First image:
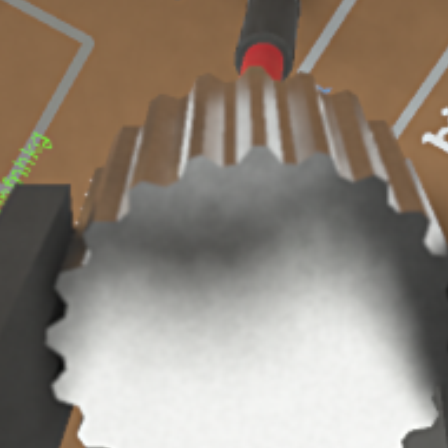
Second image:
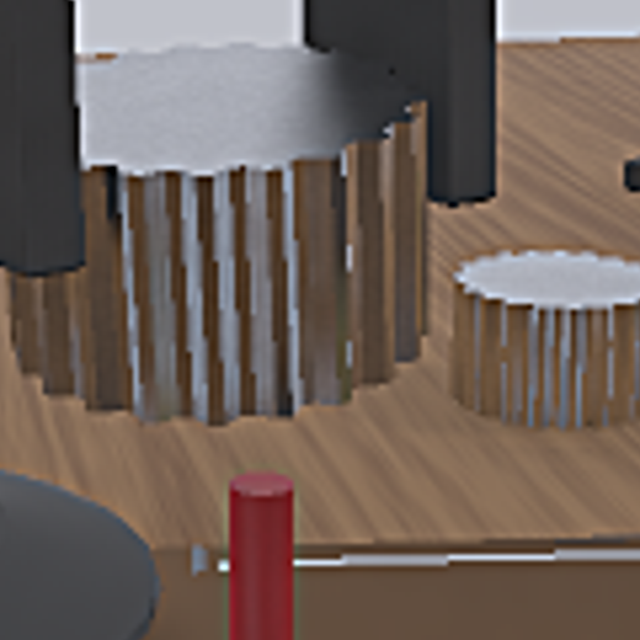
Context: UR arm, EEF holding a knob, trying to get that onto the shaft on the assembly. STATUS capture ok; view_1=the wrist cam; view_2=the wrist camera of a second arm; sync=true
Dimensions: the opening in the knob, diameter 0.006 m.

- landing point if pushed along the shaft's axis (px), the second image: (221, 475)
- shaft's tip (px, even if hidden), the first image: (248, 140)
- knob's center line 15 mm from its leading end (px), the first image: (259, 303)
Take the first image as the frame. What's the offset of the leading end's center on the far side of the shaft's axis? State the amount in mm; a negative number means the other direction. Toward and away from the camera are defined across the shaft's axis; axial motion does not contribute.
3
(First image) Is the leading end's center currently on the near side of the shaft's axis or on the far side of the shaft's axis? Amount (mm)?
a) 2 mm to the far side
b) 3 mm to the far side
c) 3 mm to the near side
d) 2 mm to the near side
b
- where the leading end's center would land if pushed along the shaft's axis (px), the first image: (264, 166)
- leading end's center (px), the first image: (256, 226)
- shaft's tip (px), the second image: (261, 483)
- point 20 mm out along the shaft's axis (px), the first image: (230, 232)
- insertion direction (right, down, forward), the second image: [0.00, 0.97, 0.26]
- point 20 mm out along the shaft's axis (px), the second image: (261, 262)
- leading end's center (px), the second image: (220, 333)
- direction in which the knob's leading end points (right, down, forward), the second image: [0.05, 0.93, 0.37]
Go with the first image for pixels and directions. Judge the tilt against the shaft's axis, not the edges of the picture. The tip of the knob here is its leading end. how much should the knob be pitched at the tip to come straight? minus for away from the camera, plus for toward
+5.1°
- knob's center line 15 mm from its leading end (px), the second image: (212, 169)
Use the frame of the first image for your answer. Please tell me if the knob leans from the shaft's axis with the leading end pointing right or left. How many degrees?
5.0° left
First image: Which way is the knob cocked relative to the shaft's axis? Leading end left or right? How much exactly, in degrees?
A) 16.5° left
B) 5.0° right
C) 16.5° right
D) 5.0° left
D
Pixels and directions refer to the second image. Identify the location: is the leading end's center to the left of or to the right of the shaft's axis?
left
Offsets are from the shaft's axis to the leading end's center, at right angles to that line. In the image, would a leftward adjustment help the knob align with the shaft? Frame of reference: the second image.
No
